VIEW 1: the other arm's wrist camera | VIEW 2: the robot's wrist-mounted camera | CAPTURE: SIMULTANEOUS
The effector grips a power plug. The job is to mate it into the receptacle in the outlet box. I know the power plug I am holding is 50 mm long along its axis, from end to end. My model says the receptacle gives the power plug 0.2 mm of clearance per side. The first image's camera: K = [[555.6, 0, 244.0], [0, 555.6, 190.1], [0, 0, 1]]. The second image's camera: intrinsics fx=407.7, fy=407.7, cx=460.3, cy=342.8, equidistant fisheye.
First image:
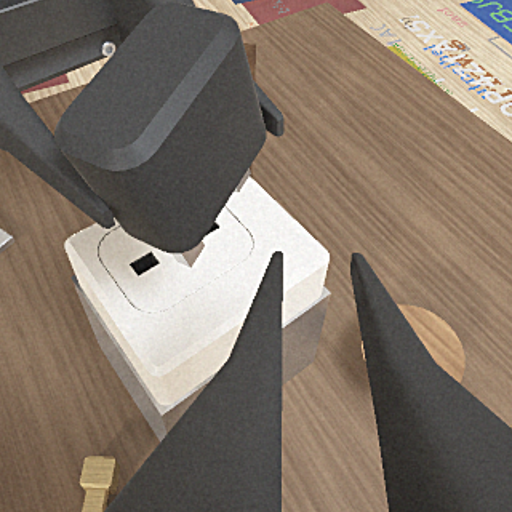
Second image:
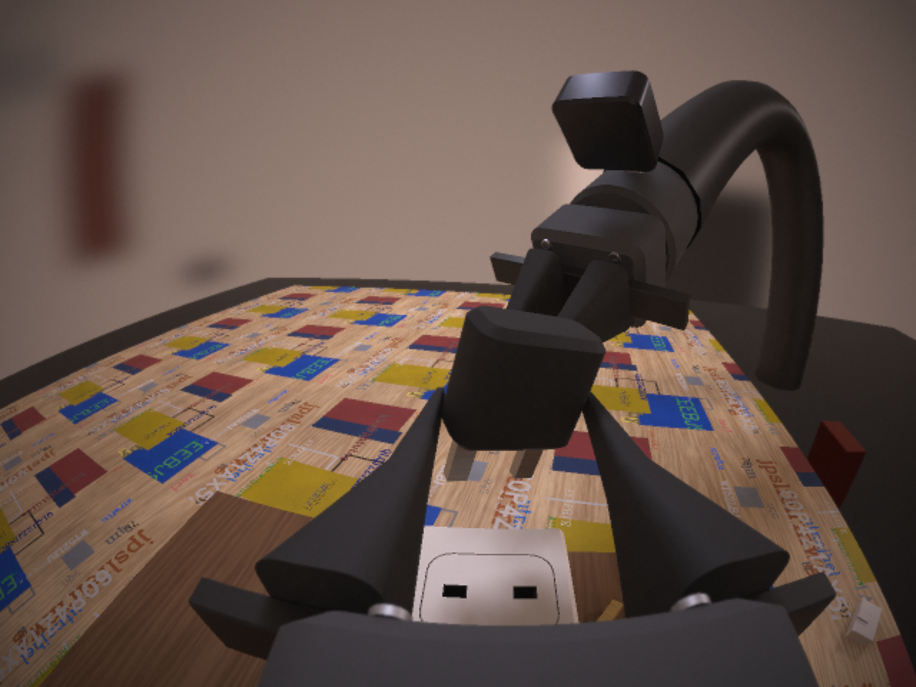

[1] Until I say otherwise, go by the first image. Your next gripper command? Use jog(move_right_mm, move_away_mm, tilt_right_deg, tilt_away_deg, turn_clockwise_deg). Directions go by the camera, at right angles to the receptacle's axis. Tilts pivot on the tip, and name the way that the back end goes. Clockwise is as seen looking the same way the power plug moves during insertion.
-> jog(-11.3, 16.4, 13, 7, 22)

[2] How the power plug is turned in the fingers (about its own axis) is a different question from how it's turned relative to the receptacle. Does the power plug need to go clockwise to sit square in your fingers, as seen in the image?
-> Yes

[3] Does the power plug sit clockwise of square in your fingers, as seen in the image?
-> No

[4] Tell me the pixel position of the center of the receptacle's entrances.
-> (176, 245)

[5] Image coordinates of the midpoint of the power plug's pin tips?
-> (215, 217)

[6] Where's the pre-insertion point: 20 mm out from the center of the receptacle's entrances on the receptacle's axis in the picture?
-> (170, 203)

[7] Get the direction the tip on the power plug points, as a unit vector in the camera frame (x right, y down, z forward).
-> [0.20, 0.53, 0.82]

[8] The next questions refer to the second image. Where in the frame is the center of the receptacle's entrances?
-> (489, 592)

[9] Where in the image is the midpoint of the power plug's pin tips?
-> (488, 476)

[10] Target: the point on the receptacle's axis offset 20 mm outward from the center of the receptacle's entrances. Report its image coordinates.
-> (492, 552)

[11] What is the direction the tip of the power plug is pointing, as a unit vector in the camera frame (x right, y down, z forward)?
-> [-0.24, 0.91, 0.35]

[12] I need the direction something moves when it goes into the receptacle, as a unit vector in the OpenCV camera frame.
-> [0.01, 0.94, 0.33]

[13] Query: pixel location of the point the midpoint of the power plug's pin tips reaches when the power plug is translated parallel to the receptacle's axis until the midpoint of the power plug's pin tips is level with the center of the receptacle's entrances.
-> (485, 547)

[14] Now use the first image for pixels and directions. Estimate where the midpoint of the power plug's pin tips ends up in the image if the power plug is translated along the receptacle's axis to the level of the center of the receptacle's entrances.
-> (219, 287)

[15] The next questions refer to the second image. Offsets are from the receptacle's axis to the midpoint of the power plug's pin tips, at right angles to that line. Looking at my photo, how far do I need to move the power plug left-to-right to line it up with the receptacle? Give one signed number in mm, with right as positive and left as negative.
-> +2.1 mm

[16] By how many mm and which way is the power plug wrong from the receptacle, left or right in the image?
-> 2.1 mm left
